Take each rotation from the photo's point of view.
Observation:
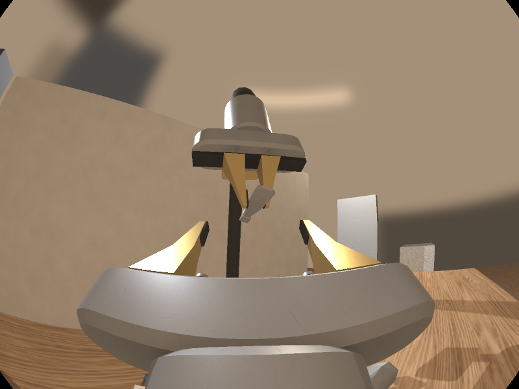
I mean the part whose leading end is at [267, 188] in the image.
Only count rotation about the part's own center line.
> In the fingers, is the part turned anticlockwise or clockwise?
clockwise
